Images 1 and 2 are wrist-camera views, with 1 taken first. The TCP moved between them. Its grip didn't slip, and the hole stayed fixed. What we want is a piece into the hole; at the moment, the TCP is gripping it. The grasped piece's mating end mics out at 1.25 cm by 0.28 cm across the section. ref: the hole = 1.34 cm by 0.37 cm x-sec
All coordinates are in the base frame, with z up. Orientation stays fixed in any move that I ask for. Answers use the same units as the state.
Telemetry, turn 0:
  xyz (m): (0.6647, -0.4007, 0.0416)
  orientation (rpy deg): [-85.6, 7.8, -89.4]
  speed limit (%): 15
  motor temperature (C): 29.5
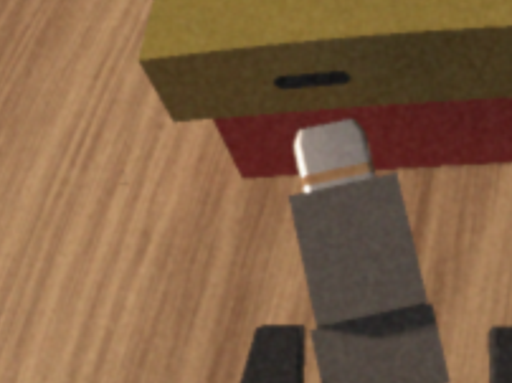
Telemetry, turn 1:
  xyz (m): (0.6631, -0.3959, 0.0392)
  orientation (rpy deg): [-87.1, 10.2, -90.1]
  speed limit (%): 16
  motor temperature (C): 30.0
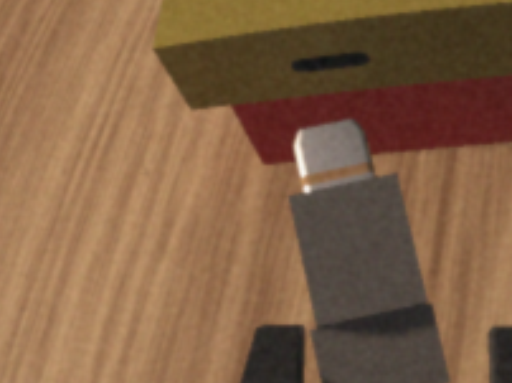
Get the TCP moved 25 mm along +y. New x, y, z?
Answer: (0.6631, -0.3709, 0.0392)

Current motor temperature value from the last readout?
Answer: 30.0 C

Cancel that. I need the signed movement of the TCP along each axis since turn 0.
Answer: (-0.0016, 0.0048, -0.0024)
